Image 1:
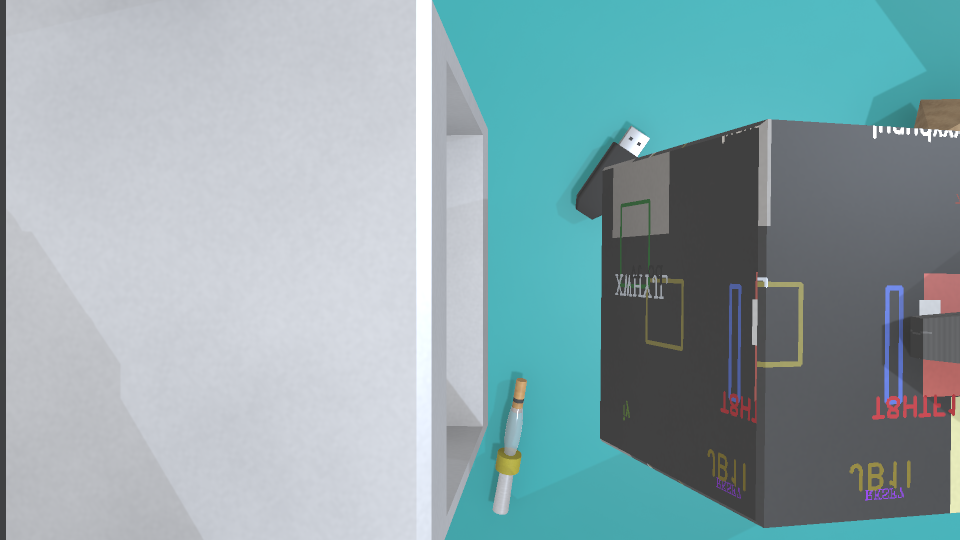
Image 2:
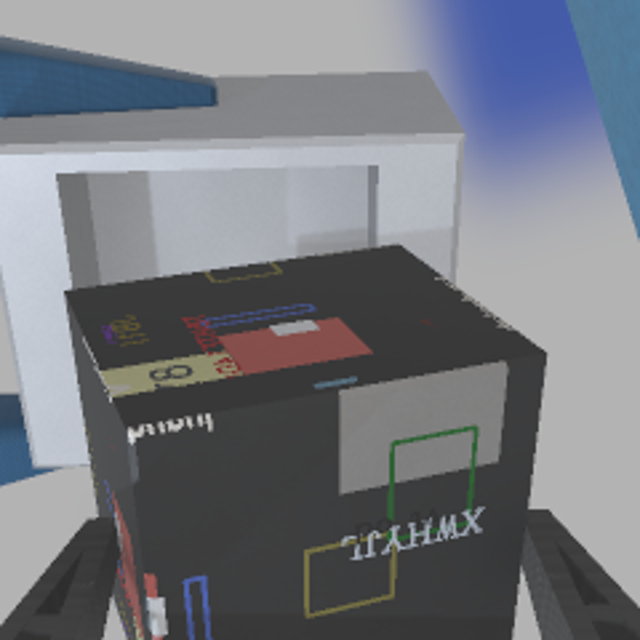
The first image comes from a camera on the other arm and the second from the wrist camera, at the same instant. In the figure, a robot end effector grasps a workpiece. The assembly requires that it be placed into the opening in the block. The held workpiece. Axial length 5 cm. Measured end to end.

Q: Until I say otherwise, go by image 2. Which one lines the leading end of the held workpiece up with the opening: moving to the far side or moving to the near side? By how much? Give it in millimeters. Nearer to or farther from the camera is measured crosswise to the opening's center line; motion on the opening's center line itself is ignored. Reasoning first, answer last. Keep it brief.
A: Image 2: leading end at (245, 418), opening at (226, 321)
Image 1: leading end at (664, 312), opening at (468, 283)
Let g be the gap along the axis, d the offset away from image 2's camera, and s the offset to the right in image 2
s ≈ 5.8 mm
In image 2 it looks 16.2 mm out along the axis: 0.38 g + 0.92 d - 0.03 s = 16.2
In image 1 it looks 33.7 mm out along the axis: 1.0 g - 0.01 d + 0.1 s = 33.7
Solving: g = 33.2 mm, d = 4.1 mm
=> near side, 4.1 mm
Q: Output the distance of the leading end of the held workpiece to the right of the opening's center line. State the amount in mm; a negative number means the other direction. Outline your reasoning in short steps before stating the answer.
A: Leading end at (245, 418), opening at (226, 321)
Gap along the axis ≈ 33.3 mm
Pushed straight in, it lands at (252, 343)
Its miss has a component of 28.3 px right
Scale that way ≈ 4.91 px/mm
Offset = 28.3 / 4.91 = 5.8 mm
=> 5.8
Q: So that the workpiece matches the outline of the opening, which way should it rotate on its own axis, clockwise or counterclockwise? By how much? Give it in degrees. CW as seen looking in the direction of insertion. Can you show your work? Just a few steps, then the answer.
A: Across its leading end, its midline runs from (92, 446) to (387, 392)
Matched to the opening, that would run from (92, 446) to (387, 392)
So it's rolled about 0°
=> 0 degrees
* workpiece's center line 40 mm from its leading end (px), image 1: (861, 311)
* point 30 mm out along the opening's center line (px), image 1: (648, 283)
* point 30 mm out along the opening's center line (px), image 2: (216, 385)
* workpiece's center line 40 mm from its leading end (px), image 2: (324, 537)
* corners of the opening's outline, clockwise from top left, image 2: (55, 173), (378, 164), (372, 449), (97, 454)
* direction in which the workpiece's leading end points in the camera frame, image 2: [-0.33, -0.51, 0.79]
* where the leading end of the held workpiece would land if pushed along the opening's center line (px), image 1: (471, 311)
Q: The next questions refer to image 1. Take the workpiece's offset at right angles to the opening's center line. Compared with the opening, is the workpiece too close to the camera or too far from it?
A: Too far
